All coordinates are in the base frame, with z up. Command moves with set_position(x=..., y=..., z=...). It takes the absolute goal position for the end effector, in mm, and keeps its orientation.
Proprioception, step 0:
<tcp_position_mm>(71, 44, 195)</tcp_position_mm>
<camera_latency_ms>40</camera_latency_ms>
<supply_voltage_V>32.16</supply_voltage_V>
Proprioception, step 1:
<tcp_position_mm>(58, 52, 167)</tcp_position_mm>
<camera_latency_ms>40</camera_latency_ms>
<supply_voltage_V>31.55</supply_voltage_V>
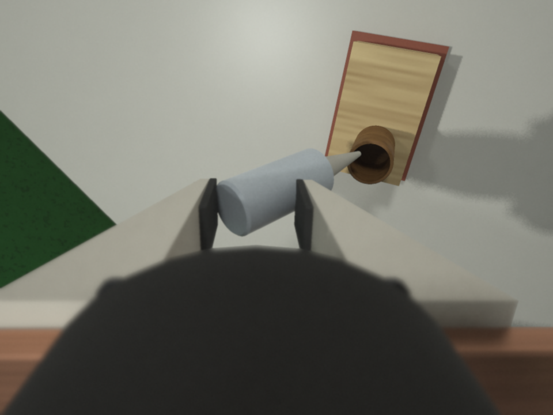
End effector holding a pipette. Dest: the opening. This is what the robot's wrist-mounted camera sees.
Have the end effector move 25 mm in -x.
set_position(x=33, y=52, z=167)

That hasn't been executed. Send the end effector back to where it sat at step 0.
set_position(x=71, y=44, z=195)
